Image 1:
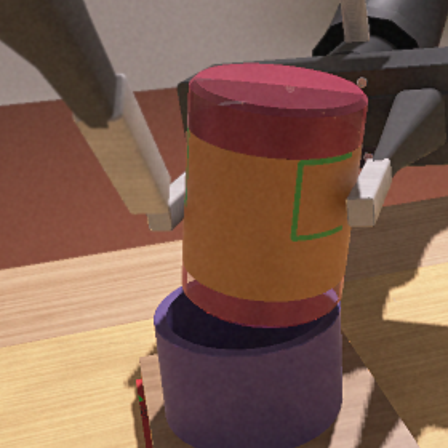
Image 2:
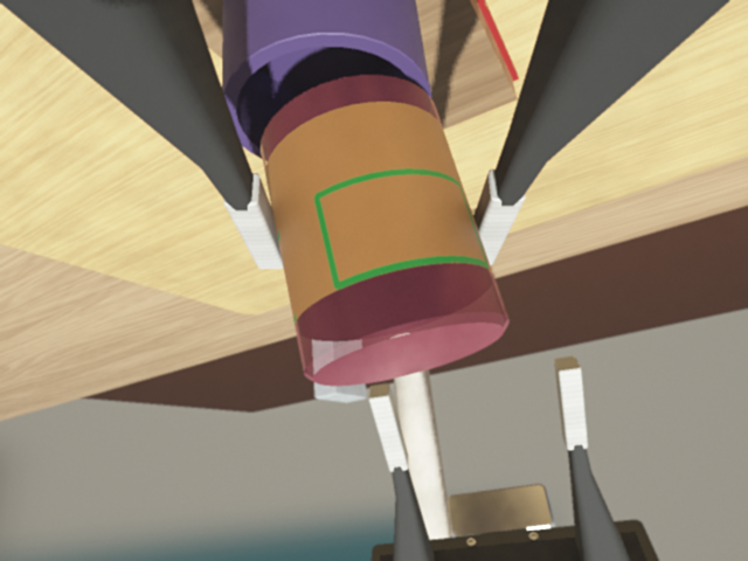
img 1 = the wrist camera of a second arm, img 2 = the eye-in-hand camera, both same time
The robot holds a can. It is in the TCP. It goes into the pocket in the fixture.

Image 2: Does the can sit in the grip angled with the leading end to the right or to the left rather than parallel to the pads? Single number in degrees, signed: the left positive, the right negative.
+13

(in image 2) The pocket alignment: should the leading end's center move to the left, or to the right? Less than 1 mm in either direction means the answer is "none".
Left

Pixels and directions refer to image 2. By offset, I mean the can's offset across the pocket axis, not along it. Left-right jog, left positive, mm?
6.3 mm

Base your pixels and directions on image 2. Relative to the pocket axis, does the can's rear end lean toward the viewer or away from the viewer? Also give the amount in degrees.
Away, 1°

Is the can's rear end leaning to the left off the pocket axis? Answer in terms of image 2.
No

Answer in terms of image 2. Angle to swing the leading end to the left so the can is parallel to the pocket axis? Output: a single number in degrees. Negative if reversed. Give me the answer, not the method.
-8

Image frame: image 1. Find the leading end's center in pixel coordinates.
(262, 287)

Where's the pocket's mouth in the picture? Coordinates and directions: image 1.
(247, 307)

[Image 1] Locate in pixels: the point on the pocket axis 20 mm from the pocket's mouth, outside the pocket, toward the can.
(244, 258)

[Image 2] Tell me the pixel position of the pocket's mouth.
(328, 115)

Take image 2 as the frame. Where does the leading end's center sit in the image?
(349, 136)

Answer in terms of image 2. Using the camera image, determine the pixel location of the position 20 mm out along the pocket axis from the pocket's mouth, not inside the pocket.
(332, 166)

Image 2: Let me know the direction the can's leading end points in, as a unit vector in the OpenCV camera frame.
[-0.23, -0.91, 0.35]

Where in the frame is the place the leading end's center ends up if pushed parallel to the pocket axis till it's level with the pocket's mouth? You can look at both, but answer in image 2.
(347, 114)

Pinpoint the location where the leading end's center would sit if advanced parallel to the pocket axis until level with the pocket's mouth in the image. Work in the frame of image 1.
(263, 308)

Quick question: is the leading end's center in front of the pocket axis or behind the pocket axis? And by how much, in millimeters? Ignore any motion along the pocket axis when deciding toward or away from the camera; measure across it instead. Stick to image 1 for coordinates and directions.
In front, 2.0 mm

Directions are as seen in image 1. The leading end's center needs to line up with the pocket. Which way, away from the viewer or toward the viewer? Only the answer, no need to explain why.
Away
